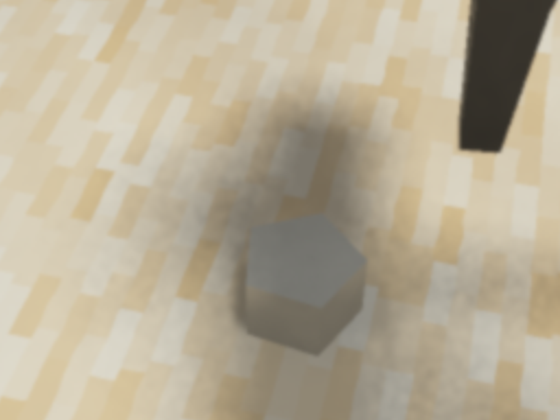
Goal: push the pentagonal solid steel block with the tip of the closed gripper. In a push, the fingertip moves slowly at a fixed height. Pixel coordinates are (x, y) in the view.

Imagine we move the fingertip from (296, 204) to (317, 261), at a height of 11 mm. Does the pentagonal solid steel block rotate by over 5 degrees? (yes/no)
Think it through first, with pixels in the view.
In the view, it goes mostly down.
The center of mass is at (300, 283). Projected to the push's height, it's at (300, 288).
The push's line passes right of the center of mass.
Pushing down, right of the center of mass, turns it clockwise.
Answer: yes
